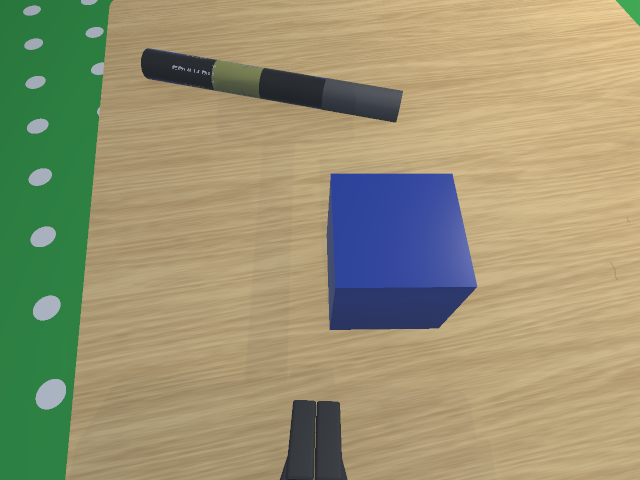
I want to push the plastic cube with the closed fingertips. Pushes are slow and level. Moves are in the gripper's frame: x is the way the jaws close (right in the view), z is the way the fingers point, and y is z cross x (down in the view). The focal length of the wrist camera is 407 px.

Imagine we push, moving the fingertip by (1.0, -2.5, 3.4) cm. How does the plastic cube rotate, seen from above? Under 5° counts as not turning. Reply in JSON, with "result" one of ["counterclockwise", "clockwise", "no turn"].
{"result": "clockwise"}

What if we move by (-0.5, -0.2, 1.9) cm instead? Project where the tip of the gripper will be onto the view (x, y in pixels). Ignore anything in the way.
(305, 363)

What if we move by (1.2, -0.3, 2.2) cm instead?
(349, 359)

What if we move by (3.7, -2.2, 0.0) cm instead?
(435, 360)
